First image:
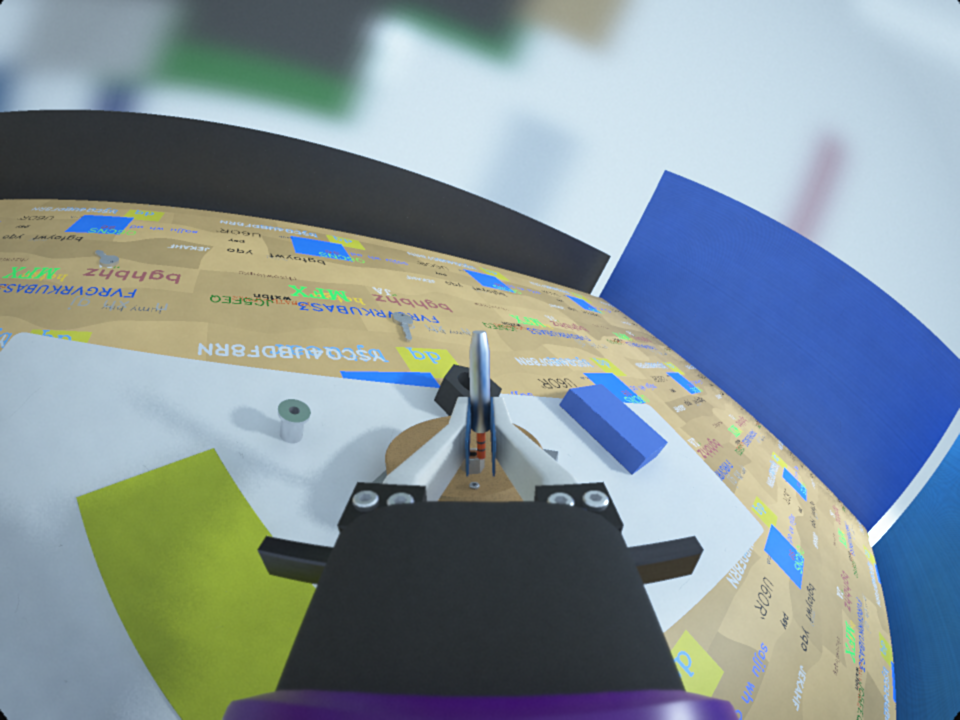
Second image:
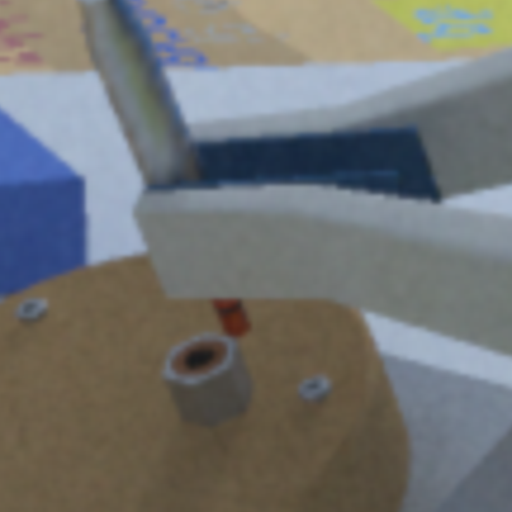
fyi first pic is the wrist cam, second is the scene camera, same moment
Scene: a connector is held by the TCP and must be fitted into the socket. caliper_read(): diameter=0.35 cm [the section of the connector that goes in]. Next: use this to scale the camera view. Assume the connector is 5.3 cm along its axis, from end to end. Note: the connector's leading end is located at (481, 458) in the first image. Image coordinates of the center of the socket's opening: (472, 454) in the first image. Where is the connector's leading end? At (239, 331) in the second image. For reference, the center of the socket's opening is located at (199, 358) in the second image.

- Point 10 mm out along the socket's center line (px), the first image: (472, 433)
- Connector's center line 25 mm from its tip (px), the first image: (480, 403)
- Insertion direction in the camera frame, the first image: [0.00, 0.95, 0.30]
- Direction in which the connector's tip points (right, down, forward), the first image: [0.02, 0.95, 0.30]
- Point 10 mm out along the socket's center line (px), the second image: (174, 296)
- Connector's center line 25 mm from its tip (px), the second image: (174, 176)
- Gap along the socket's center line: 0.9 mm
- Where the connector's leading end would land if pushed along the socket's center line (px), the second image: (241, 337)
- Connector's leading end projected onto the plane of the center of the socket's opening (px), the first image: (481, 459)
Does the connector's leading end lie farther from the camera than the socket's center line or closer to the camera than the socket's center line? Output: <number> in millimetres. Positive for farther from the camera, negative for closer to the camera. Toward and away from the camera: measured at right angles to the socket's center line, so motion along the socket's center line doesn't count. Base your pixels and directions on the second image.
0.8
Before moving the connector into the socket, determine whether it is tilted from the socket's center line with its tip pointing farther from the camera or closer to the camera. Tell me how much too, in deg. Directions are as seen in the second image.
1° farther
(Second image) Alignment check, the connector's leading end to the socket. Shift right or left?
Left
